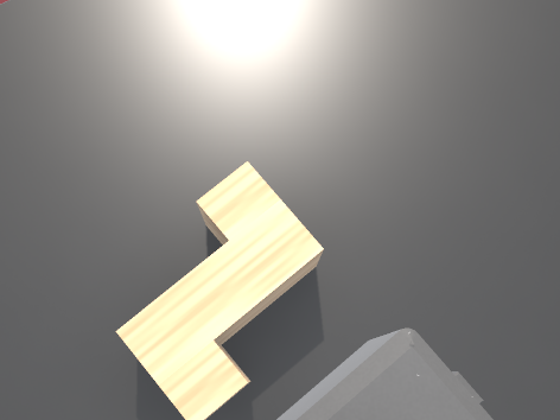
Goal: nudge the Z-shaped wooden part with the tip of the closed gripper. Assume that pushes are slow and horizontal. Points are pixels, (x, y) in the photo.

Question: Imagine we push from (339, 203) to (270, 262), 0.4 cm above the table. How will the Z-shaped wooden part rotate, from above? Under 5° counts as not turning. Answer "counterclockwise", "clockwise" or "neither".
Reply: neither
